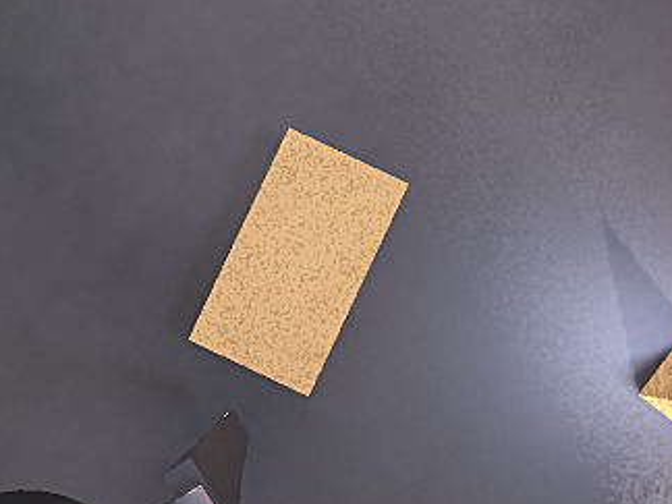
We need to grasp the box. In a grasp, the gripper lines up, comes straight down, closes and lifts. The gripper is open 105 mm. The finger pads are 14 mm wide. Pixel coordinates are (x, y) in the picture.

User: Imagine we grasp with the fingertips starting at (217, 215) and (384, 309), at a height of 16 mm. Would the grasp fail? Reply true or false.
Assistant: false
